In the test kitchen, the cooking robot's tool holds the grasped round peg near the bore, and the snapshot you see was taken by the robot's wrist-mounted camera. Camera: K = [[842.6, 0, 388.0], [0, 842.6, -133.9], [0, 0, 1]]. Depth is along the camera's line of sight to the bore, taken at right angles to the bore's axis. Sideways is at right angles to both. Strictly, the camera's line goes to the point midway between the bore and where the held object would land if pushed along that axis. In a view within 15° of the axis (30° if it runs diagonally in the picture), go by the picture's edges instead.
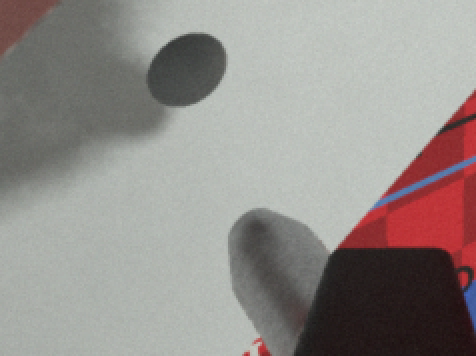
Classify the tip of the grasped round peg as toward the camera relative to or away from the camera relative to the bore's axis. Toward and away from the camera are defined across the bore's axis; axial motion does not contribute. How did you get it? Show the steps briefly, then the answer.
Tip at (253, 234), bore at (188, 70)
Gap along the axis ≈ 21.0 mm
Pushed straight in, it lands at (196, 142)
Its miss has a component of 63.2 px away from the camera
Scale that way ≈ 5.53 px/mm
Offset = 63.2 / 5.53 = 11.4 mm
Answer: away
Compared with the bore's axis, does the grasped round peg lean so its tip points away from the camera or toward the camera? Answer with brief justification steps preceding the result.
Tip at (253, 234)
10 mm back along its center line: (287, 280)
If it were straight, that would be at (288, 289)
The difference has a component of 6.5 px toward the camera
At about 5.78 px/mm, that's 6.5 / 5.78 = 1.1 mm
Its back end leans asin(1.1 / 10) = 6° that way, so its tip points away from the camera
Answer: away
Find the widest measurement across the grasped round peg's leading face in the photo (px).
60 px
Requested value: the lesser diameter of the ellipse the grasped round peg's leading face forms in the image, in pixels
43 px
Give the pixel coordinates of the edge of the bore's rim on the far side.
(205, 97)
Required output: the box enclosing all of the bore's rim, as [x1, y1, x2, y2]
[147, 32, 227, 107]
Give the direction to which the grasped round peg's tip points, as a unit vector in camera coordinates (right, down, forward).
[-0.52, -0.18, 0.83]
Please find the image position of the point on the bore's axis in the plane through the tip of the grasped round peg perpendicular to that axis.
(246, 154)
